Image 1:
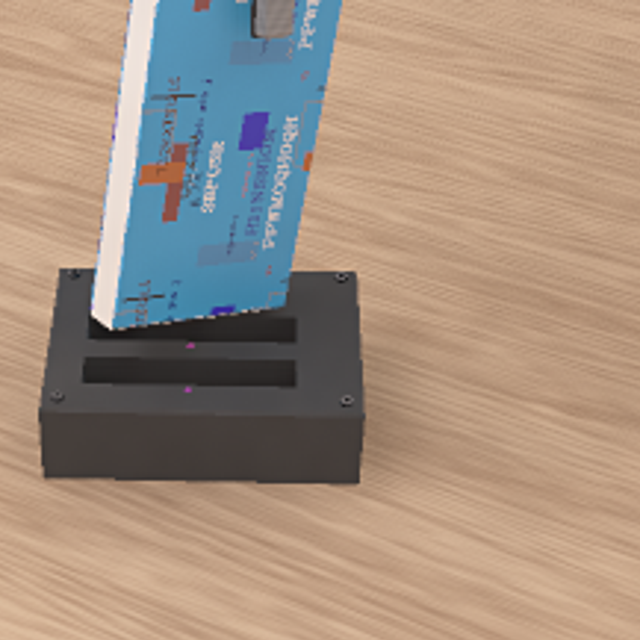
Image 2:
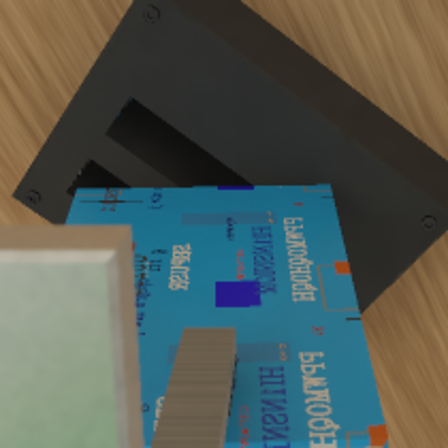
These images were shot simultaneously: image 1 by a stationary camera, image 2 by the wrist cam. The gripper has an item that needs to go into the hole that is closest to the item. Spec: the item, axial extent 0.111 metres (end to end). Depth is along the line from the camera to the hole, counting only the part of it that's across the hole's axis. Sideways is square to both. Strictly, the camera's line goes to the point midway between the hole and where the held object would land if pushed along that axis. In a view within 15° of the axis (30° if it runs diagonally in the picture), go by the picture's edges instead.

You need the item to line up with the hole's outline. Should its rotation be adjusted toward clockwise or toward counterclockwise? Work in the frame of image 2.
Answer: It should be adjusted toward clockwise.
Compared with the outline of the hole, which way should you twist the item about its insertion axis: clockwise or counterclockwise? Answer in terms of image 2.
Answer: Twist it clockwise.
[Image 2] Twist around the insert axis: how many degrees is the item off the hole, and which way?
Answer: 36°, counterclockwise
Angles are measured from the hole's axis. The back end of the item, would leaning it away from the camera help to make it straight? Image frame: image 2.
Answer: Yes
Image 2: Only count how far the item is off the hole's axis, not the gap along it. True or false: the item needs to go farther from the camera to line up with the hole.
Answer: False
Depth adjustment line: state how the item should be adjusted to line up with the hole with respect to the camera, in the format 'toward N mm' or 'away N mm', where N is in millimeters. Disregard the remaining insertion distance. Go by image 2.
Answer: toward 2.3 mm
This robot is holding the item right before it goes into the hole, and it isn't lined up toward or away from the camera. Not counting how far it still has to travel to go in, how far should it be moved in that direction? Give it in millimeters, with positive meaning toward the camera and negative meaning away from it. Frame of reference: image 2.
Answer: +2.3 mm
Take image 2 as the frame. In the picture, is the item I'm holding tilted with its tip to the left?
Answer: Yes
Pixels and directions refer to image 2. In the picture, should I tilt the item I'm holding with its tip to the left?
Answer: No
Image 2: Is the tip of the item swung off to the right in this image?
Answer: No.
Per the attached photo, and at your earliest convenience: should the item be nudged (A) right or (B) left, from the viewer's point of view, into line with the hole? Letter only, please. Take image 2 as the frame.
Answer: A
